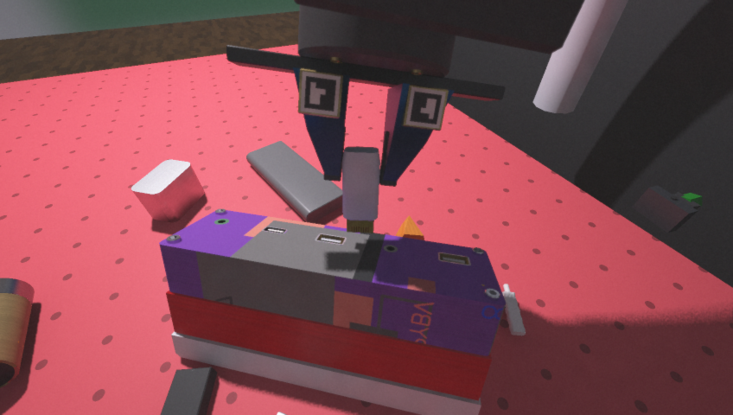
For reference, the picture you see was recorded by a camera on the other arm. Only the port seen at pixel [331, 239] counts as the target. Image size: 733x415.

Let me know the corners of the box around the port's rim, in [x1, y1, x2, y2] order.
[316, 234, 345, 244]

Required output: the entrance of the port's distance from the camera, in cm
17.3 cm

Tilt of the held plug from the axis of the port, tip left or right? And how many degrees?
3° right

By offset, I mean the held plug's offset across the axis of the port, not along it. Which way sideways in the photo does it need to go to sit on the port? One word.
left

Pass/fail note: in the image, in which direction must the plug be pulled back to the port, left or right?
Left

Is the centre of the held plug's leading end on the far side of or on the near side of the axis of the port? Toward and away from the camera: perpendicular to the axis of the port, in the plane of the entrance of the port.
near side

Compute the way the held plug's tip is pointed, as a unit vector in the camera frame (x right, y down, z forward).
[-0.02, 0.89, 0.46]

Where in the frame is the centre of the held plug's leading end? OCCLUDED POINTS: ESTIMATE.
(360, 229)

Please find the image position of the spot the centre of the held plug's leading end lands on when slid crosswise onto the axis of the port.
(331, 223)

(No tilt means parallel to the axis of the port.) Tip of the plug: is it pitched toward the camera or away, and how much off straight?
Away, 5°

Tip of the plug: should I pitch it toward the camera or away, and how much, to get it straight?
Toward, 5°

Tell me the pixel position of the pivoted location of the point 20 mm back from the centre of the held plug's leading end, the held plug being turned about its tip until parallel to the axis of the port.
(363, 195)

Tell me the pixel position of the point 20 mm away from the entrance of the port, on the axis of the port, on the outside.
(332, 207)

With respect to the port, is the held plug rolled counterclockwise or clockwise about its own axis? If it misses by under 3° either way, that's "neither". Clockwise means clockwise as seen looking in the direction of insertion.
counterclockwise

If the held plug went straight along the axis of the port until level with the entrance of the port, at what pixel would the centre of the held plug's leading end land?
(359, 245)

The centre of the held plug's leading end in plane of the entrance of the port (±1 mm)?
no

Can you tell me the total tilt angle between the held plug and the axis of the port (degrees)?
6
